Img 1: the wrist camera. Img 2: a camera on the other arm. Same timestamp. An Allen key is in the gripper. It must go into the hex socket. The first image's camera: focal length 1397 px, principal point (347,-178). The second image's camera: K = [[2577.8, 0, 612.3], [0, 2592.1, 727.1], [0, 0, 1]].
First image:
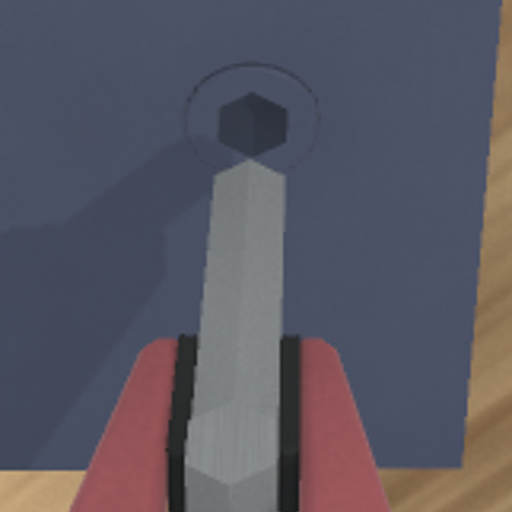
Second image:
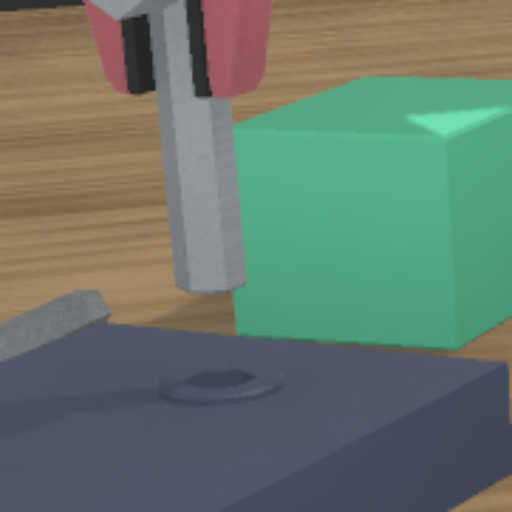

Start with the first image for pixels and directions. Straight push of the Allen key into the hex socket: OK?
Yes. It's lined up and straight, so guide it straight in.
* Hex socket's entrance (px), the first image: (252,125)
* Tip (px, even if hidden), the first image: (249,188)
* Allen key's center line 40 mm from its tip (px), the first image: (232,487)
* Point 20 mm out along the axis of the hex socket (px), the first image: (245,238)
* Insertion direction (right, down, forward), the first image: [-0.03, -0.41, 0.91]
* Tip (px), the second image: (211,288)
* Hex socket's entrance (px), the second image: (219,379)
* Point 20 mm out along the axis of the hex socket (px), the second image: (204,223)
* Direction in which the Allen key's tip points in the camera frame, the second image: [0.03, 0.92, 0.38]
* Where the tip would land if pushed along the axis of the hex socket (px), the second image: (220,379)
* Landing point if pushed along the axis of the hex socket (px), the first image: (253,125)
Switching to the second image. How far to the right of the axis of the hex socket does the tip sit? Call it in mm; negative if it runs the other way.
0
